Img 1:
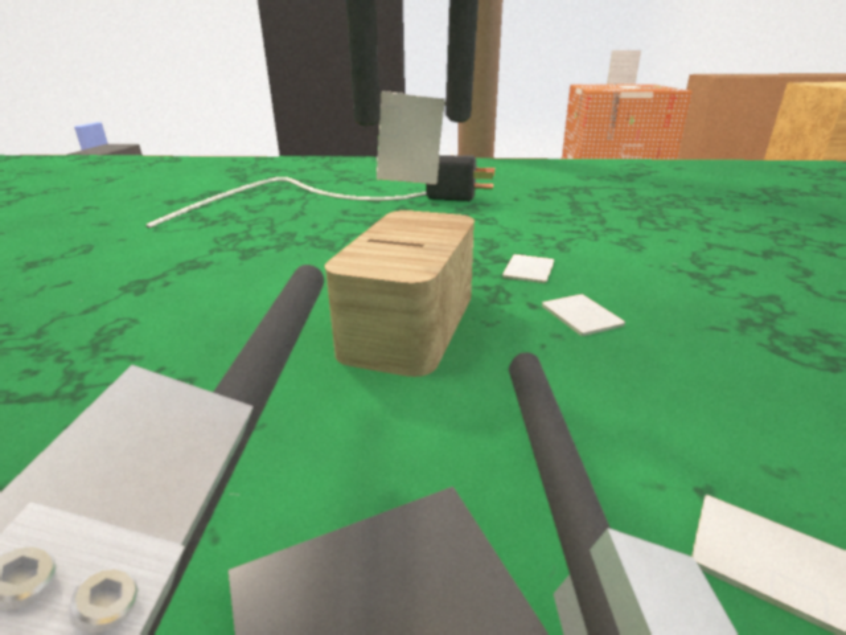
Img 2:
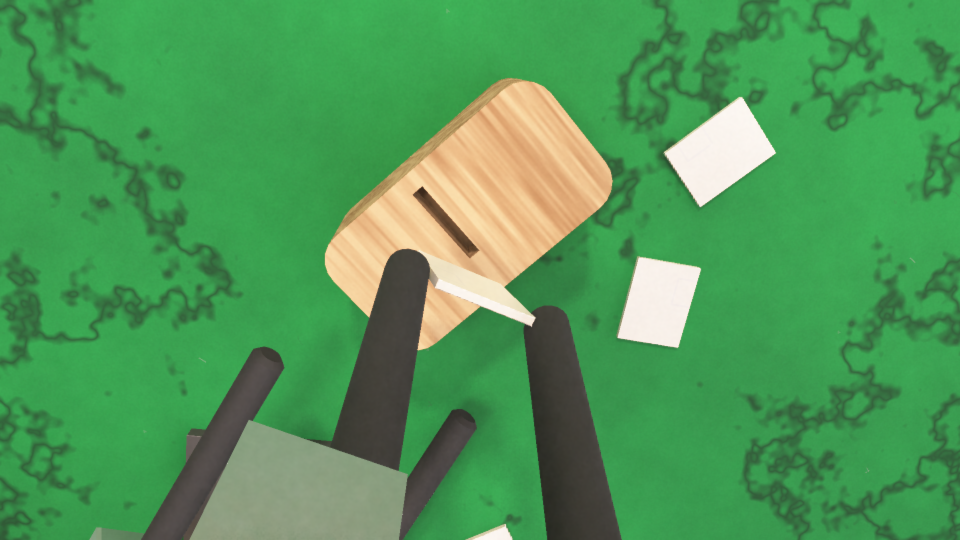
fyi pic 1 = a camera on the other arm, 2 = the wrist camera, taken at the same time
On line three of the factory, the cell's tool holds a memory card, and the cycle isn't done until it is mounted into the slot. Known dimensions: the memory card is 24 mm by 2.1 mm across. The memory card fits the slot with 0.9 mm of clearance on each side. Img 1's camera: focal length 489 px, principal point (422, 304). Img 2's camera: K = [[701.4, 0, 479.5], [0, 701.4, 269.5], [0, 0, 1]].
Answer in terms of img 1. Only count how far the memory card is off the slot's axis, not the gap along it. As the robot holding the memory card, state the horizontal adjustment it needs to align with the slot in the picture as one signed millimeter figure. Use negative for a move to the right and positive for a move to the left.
+5 mm
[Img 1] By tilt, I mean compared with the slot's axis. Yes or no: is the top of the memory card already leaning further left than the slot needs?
no
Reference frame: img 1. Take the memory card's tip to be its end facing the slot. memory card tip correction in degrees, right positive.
6
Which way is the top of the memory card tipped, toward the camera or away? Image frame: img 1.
away
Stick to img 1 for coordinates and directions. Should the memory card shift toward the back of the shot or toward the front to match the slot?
Toward the back
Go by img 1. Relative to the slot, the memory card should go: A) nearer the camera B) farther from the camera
B
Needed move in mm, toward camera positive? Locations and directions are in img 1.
-4 mm
